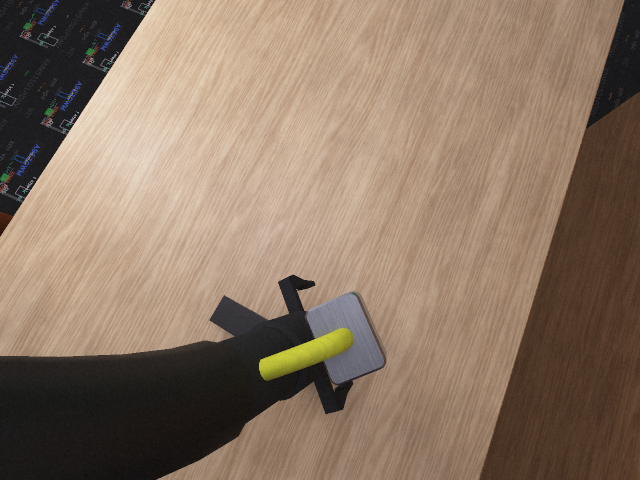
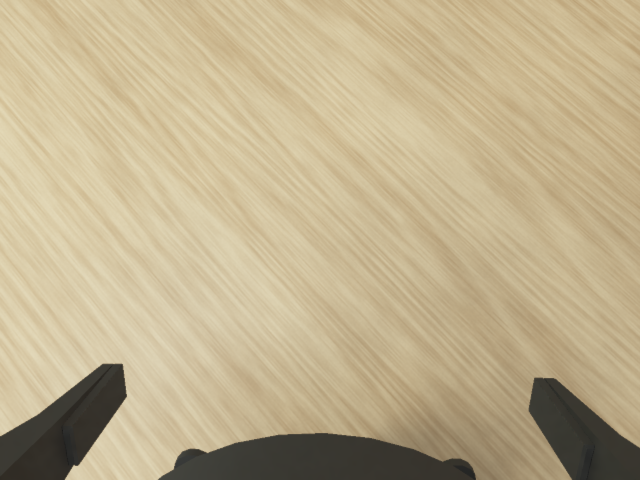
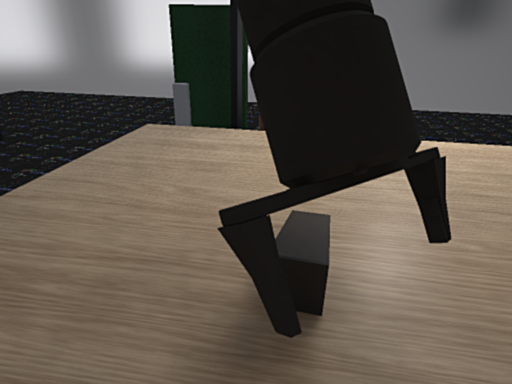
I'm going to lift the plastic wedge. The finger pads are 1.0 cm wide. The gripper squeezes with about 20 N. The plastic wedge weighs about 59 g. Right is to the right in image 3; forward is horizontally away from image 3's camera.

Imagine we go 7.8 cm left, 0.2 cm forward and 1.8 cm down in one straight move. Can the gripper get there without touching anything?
No.
